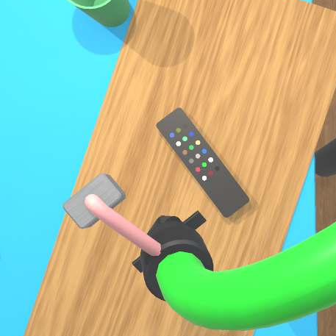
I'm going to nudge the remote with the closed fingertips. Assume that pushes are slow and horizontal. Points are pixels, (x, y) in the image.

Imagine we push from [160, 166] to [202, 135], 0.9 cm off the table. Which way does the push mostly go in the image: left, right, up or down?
right

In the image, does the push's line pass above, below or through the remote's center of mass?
Above it

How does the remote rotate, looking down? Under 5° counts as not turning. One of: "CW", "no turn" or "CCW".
CW
